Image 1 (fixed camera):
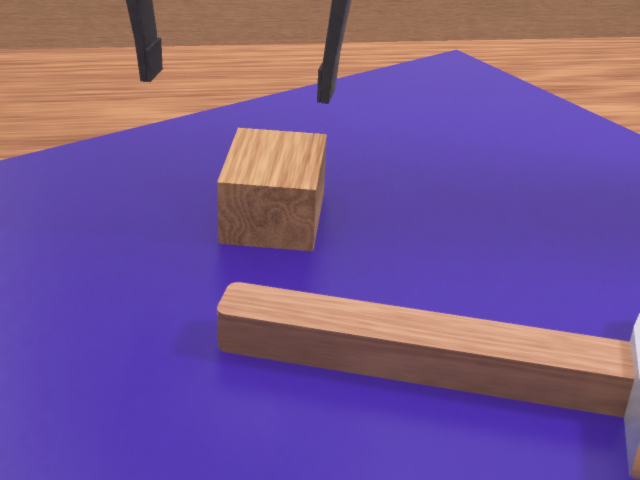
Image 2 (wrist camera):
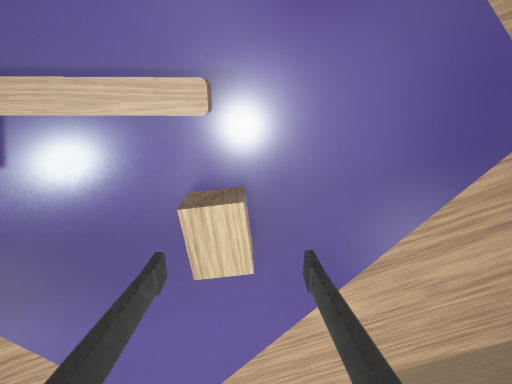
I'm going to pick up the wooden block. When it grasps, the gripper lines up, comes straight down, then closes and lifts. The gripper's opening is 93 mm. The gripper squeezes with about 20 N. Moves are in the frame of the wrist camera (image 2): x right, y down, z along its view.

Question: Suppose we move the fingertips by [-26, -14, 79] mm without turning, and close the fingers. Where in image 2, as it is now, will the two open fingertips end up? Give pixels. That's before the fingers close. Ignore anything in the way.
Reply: [167, 227] and [262, 226]

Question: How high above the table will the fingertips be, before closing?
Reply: 9 mm

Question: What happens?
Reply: It's held firmly, and lifts cleanly.

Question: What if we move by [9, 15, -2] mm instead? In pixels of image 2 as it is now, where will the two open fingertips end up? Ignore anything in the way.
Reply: [178, 286] and [317, 284]

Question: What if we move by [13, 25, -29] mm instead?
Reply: [171, 322] and [334, 319]

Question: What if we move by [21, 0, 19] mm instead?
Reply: [203, 257] and [326, 255]
